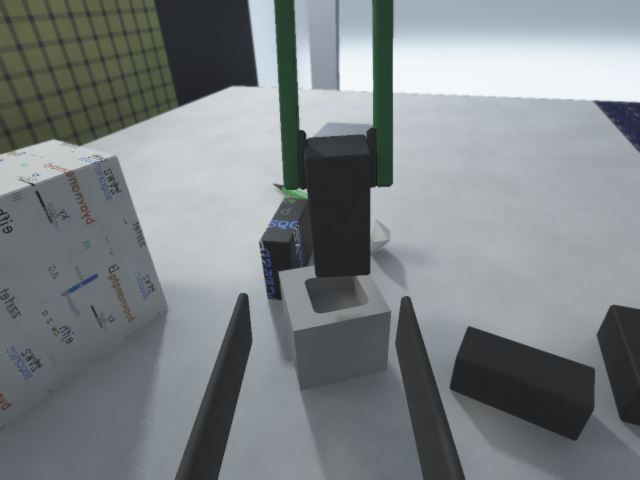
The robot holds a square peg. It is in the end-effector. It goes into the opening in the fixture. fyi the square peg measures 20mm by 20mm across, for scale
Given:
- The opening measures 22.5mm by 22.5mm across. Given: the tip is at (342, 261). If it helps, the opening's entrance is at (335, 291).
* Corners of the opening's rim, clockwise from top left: (303, 279), (353, 270), (370, 303), (315, 314)
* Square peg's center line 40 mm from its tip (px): (337, 160)
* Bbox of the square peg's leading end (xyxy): [316, 246, 369, 277]
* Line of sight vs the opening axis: 50.1°
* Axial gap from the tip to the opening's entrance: 17.2 mm
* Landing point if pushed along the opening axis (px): (342, 295)
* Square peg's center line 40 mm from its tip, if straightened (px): (340, 160)
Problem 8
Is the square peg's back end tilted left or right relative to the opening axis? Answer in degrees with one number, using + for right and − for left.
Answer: -1.7
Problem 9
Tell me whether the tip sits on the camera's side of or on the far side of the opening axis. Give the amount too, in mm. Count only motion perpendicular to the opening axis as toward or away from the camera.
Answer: Camera's side, 2.9 mm
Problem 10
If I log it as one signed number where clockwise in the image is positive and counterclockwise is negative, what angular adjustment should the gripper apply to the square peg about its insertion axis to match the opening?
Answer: -14.3°
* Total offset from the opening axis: 4.0 mm
